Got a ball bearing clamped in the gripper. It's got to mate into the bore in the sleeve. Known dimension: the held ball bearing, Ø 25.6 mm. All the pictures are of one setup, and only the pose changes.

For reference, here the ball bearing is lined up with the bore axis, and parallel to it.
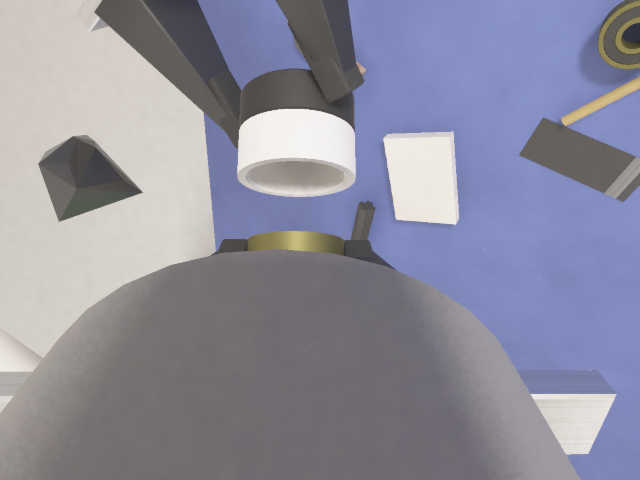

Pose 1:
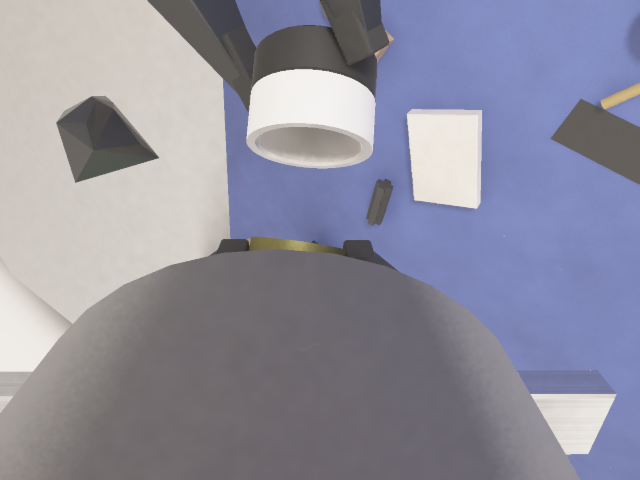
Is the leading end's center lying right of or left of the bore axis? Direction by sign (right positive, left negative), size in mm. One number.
-1.0
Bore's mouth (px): x=309, y=148
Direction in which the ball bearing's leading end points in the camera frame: [0.13, -0.99, 0.07]

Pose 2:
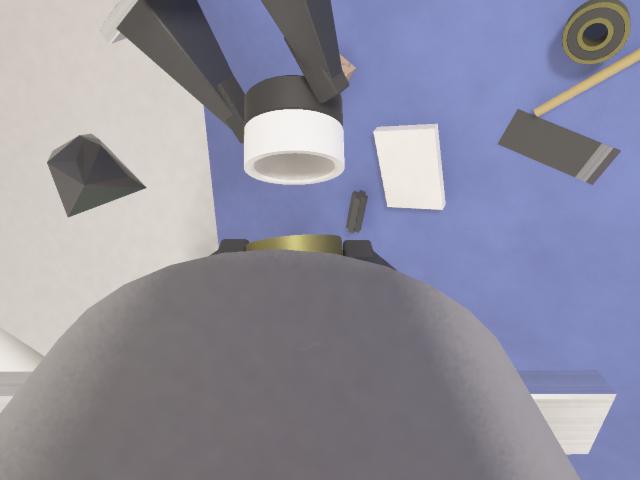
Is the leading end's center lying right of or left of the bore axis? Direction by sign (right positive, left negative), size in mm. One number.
-0.4
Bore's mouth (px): x=294, y=169
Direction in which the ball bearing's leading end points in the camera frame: [-0.09, -0.99, 0.13]

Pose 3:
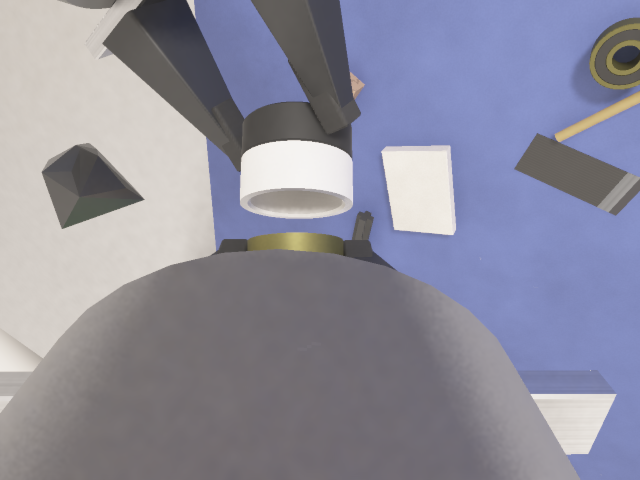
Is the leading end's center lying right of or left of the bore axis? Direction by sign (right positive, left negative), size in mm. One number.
-0.2
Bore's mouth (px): x=296, y=205
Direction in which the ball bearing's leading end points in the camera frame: [-0.02, -0.99, 0.17]

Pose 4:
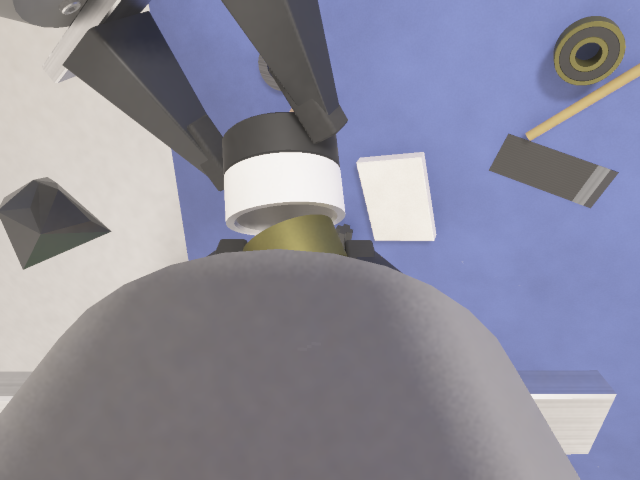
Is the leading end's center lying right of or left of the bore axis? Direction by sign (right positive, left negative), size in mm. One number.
+0.1
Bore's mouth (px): x=286, y=220
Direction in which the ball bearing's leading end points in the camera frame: [-0.36, -0.88, 0.32]

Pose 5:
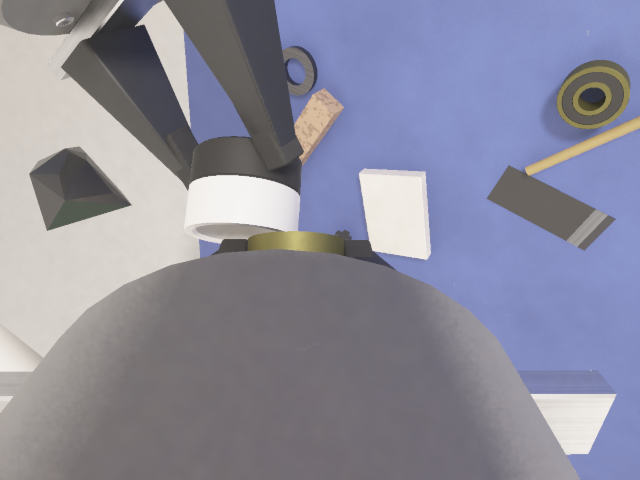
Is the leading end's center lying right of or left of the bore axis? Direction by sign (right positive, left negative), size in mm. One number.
+15.1
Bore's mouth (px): x=241, y=236
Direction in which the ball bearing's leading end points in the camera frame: [0.00, -0.98, 0.19]
